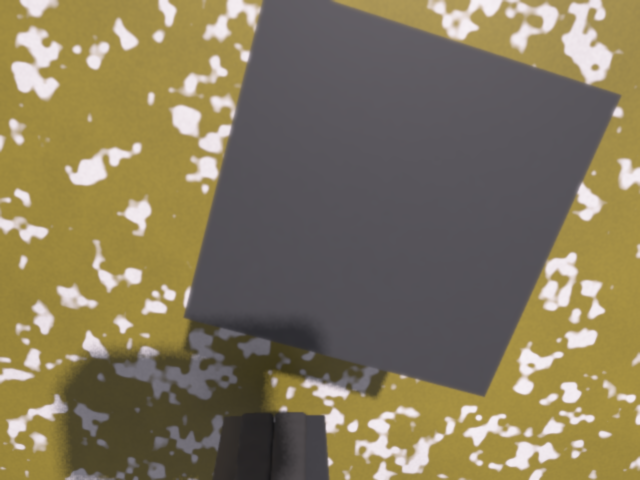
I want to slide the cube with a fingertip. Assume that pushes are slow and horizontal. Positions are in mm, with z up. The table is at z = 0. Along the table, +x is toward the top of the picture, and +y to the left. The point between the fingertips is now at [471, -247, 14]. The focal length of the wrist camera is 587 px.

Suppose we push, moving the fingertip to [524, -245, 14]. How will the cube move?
It slides, and turns clockwise by about 20° (seen from above).
